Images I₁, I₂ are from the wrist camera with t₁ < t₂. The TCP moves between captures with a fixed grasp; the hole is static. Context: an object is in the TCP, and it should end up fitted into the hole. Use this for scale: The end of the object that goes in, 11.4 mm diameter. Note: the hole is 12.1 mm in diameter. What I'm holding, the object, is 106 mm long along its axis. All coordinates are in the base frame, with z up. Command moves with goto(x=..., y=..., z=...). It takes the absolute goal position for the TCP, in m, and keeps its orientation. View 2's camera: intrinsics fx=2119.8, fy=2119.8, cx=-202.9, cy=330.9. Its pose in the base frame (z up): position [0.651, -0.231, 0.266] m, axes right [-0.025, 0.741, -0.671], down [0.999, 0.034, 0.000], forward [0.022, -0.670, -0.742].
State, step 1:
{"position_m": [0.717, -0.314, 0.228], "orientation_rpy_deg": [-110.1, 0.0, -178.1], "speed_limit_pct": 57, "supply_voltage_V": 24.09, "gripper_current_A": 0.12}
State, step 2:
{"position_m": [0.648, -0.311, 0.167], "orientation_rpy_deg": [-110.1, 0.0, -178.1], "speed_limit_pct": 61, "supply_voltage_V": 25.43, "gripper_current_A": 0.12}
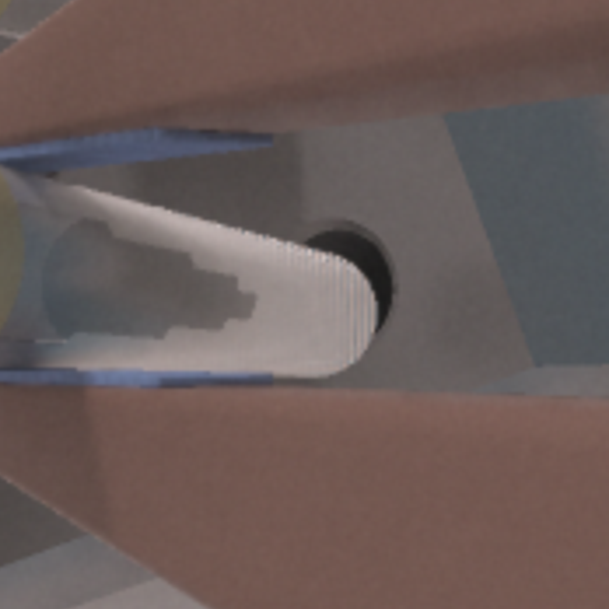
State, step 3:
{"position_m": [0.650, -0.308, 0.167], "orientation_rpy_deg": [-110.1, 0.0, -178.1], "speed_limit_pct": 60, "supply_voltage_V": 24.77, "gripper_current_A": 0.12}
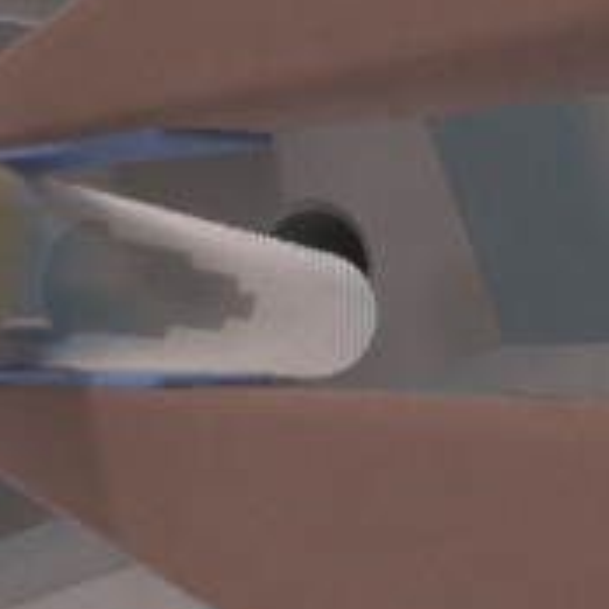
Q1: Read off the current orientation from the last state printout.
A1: [-110.1, 0.0, -178.1]
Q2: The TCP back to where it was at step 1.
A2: goto(x=0.717, y=-0.314, z=0.228)
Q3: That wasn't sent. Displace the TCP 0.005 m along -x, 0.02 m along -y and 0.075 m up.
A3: goto(x=0.645, y=-0.328, z=0.242)
